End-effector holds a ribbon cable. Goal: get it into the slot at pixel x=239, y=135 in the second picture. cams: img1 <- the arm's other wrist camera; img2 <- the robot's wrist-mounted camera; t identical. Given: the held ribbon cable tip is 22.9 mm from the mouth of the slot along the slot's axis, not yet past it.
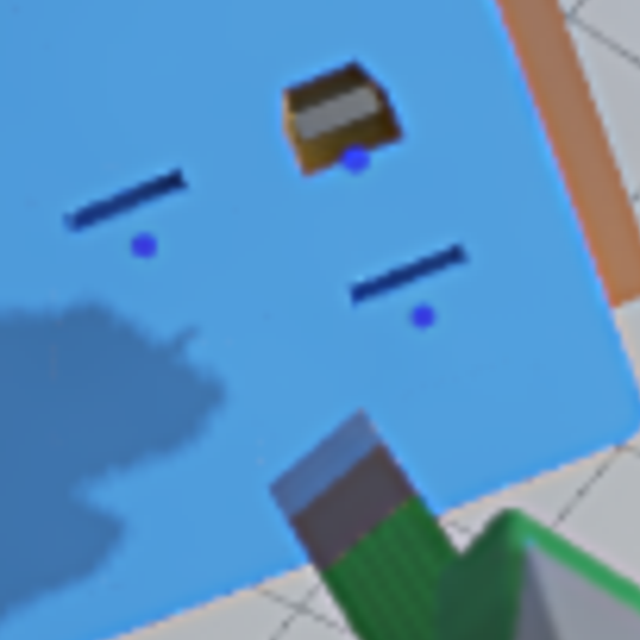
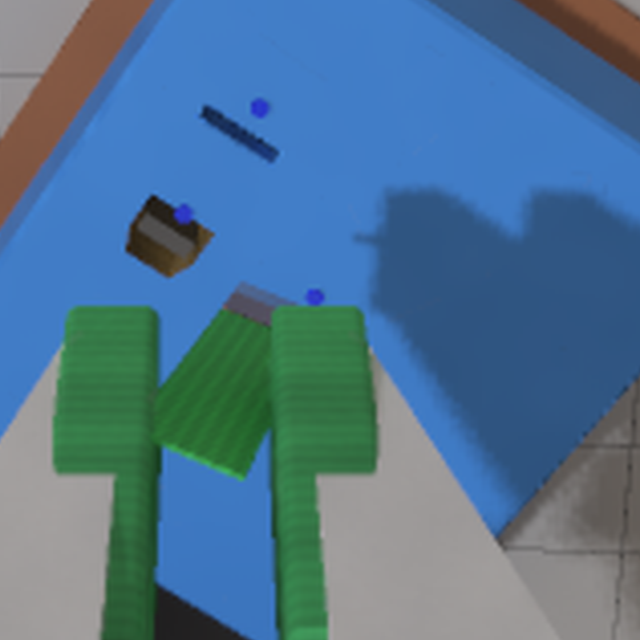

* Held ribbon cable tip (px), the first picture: (315, 449)
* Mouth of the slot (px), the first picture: (406, 276)
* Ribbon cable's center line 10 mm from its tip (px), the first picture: (370, 536)
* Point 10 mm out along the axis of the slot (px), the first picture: (425, 342)
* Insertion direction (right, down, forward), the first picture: [-0.18, -0.50, 0.85]
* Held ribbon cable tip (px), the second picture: (281, 301)
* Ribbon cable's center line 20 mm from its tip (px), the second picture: (245, 359)
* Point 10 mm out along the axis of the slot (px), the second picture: (233, 171)
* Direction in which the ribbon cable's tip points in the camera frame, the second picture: [0.19, -0.10, 0.98]
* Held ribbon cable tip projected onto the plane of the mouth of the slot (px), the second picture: (290, 203)
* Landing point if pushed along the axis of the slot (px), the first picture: (284, 283)

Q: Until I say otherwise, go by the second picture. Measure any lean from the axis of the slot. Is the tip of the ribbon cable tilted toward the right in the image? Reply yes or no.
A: yes

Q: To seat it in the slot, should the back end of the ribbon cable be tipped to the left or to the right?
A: right

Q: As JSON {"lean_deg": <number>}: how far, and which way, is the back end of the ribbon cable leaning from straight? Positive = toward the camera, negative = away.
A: {"lean_deg": 12.2}

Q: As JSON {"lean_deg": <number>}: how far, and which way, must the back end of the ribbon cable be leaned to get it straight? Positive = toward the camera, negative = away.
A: {"lean_deg": -12.2}

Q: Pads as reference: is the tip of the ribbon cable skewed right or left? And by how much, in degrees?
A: 11.0° right

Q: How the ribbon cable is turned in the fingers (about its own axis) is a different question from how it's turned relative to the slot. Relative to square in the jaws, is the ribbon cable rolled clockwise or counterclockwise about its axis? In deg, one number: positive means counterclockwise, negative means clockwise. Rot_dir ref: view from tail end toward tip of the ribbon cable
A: -20.0

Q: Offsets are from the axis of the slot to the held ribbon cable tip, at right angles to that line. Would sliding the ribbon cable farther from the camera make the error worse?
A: Yes

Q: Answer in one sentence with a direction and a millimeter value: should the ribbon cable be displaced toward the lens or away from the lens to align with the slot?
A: It should be displaced 7 mm toward the lens.

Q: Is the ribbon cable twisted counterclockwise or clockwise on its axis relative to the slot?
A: Counterclockwise

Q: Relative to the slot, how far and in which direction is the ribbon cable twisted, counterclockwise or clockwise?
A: It's twisted 15.1° counterclockwise.

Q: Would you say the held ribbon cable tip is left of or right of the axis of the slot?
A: Right

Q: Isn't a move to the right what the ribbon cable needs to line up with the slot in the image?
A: No

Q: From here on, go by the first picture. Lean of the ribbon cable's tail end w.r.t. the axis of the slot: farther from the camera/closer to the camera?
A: Farther

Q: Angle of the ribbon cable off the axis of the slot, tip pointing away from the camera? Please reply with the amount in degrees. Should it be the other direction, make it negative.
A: -5.2

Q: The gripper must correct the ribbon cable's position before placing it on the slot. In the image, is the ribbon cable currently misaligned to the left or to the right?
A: To the left
